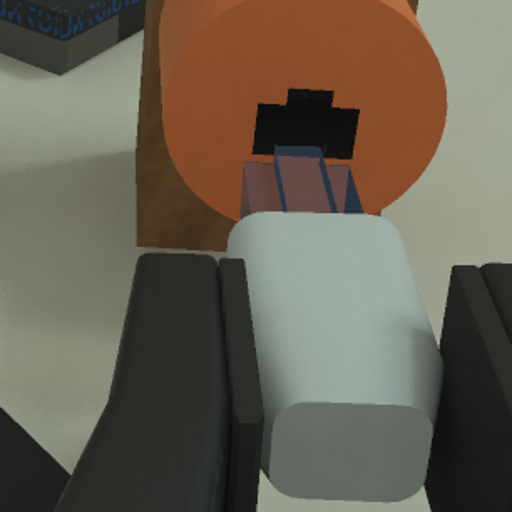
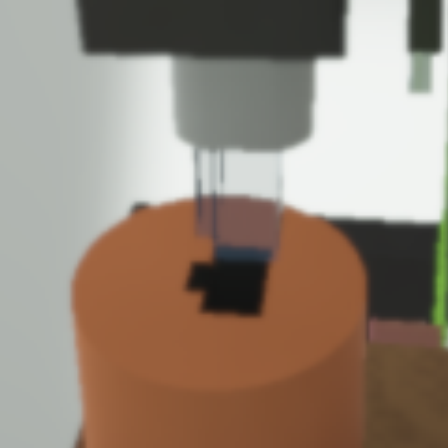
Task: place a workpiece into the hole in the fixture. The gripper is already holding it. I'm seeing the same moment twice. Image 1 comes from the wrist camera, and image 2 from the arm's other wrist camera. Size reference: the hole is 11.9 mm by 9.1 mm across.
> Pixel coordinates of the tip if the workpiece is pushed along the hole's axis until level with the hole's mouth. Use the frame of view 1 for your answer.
(284, 145)
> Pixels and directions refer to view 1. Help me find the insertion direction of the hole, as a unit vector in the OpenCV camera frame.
[0.06, -0.42, 0.90]
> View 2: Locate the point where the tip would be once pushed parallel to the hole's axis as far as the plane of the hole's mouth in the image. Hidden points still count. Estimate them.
(252, 294)
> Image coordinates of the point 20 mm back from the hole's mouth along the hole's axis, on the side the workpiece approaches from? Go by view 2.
(232, 129)
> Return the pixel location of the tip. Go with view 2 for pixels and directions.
(250, 226)
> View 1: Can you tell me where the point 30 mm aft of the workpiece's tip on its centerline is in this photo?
(332, 370)
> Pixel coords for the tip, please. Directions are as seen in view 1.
(293, 187)
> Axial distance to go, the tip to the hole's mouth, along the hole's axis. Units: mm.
9.3 mm
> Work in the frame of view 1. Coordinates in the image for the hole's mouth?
(305, 131)
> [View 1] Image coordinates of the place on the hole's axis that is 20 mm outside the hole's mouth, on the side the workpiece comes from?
(331, 228)
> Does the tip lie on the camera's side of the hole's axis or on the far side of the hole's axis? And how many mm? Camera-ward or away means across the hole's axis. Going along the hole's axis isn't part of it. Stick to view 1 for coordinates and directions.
far side, 1.2 mm
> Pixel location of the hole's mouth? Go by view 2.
(237, 279)
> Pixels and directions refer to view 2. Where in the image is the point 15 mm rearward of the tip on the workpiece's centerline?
(247, 107)
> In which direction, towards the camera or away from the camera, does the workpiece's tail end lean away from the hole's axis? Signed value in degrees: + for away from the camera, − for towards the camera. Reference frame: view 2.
-1
